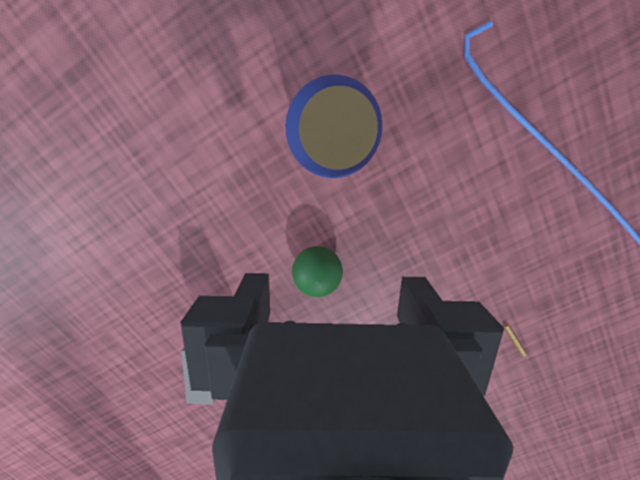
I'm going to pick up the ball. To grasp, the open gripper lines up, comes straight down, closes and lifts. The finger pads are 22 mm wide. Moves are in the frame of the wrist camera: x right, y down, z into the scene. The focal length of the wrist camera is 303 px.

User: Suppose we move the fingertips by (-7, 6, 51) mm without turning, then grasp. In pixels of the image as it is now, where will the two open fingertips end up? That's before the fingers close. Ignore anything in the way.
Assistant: (271, 289) and (367, 291)

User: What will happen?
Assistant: The fingers miss it, and close on air.
